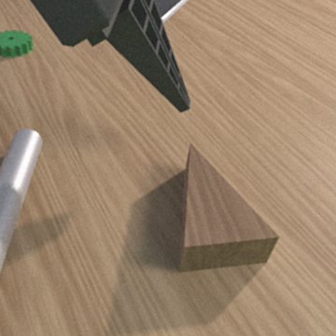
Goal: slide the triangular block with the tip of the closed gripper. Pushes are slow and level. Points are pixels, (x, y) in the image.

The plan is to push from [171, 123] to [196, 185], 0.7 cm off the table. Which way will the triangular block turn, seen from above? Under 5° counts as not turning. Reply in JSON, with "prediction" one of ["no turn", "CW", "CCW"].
{"prediction": "no turn"}
